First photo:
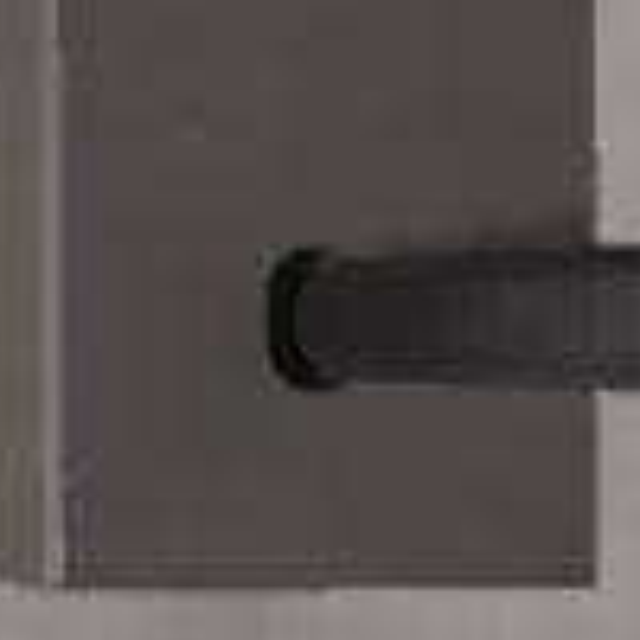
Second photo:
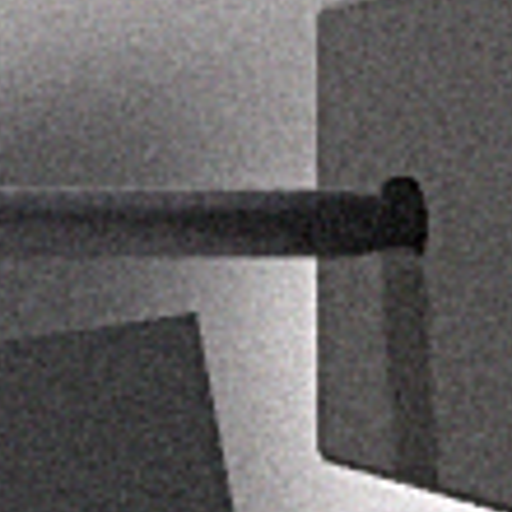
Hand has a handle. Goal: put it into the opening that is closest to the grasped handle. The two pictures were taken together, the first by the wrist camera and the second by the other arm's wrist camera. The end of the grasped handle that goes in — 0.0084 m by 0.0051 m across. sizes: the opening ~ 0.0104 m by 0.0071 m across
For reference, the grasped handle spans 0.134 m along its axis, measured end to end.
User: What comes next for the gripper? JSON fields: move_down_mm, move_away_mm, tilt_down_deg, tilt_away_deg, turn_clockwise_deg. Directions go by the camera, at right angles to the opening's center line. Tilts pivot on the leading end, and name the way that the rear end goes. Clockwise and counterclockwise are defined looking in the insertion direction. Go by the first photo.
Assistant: {"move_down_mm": 0.0, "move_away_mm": 0.0, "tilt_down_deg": 0, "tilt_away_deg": 0, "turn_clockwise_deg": 0}
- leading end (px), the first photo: x=317, y=319
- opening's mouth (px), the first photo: x=316, y=319
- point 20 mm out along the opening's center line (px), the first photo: x=463, y=318
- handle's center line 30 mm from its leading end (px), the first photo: x=550, y=318
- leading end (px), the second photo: x=398, y=223
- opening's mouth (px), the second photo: x=400, y=223
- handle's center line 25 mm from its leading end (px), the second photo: x=68, y=223
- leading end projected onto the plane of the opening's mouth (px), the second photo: x=400, y=223
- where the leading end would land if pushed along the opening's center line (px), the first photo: x=316, y=319
